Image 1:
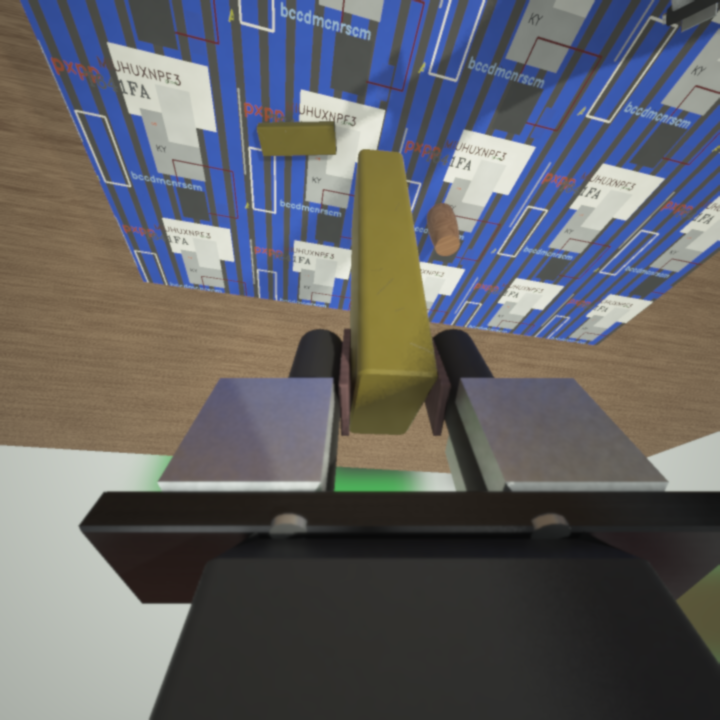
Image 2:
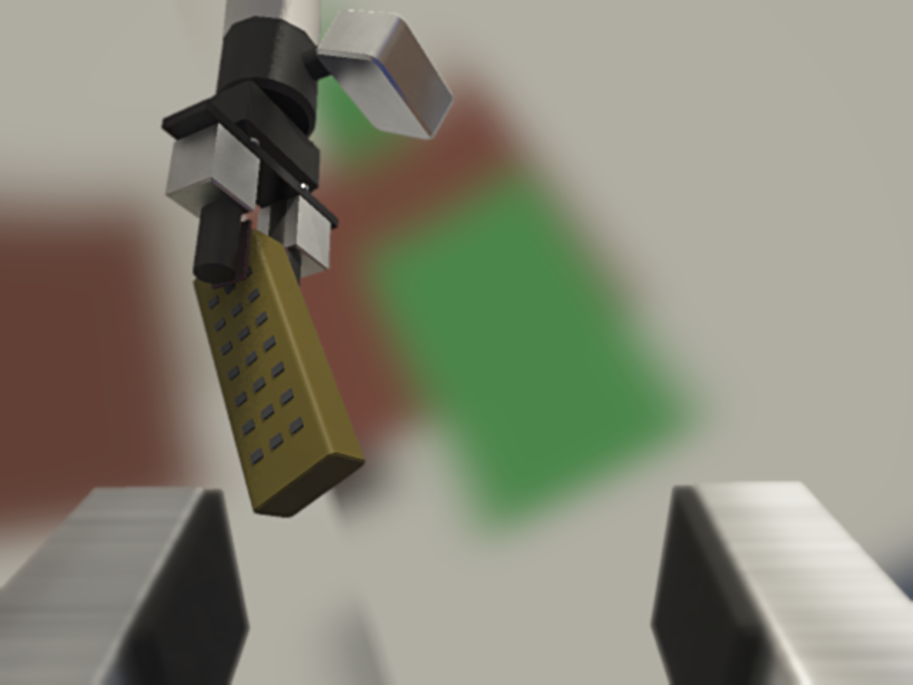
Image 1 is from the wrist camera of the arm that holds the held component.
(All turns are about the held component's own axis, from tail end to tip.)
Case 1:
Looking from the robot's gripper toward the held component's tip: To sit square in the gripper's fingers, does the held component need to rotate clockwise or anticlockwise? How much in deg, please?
Anticlockwise, 6°
